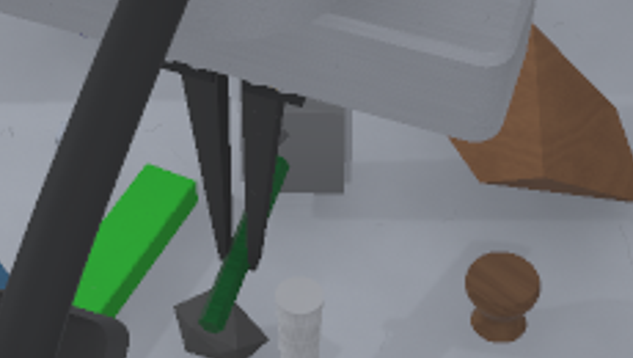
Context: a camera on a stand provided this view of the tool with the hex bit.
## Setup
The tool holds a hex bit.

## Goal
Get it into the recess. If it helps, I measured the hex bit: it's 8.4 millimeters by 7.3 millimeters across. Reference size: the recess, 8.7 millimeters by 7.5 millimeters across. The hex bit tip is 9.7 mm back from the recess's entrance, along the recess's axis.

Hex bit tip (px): [278, 161]
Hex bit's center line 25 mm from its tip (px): [252, 223]
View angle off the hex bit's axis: 58°
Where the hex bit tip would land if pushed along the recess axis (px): [278, 139]
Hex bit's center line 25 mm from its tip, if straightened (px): [276, 218]
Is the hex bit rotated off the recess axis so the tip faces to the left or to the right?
Right
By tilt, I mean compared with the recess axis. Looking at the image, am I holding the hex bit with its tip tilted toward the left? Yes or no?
No
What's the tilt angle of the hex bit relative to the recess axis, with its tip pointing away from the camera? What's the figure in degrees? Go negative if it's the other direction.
-11
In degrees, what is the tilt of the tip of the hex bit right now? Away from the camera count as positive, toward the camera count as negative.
-11°
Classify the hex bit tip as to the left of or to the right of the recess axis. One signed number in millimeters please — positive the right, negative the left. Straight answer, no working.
+1.0
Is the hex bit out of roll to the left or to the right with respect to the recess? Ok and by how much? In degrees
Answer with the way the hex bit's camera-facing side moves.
Can't tell exactly from this view: somewhere between 18° left and 18° right. I'd look again from closer, or from another side.
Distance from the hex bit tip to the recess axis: 1.7 mm
